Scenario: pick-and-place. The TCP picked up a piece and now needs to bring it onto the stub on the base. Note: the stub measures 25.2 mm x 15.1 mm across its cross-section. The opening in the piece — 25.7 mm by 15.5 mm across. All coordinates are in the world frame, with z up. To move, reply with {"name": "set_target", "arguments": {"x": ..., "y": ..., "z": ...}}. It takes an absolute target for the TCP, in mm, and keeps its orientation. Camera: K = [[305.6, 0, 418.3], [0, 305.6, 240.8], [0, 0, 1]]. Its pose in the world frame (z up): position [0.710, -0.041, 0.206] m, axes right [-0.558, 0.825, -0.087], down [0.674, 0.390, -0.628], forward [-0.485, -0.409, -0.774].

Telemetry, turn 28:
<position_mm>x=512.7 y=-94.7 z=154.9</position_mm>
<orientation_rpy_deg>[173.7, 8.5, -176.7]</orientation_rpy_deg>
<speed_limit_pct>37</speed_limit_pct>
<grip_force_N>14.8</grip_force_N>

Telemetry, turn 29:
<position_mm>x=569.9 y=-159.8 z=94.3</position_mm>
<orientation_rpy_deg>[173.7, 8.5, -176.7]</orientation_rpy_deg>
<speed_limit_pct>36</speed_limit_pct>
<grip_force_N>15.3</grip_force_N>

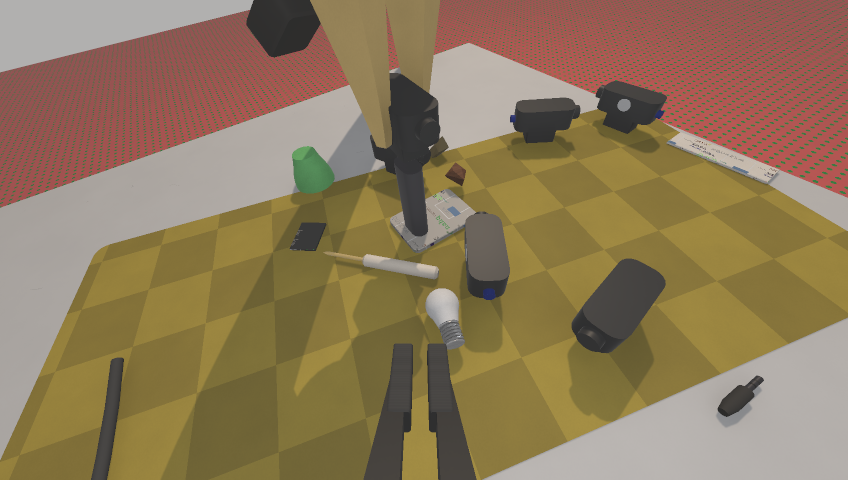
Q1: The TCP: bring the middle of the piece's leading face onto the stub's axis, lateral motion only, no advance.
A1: {"name": "set_target", "arguments": {"x": 572.6, "y": -158.7, "z": 94.3}}

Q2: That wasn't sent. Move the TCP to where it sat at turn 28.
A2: {"name": "set_target", "arguments": {"x": 512.7, "y": -94.7, "z": 154.9}}

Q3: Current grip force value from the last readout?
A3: 15.3 N

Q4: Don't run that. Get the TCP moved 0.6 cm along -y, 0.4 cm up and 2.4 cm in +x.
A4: {"name": "set_target", "arguments": {"x": 593.9, "y": -165.8, "z": 98.3}}
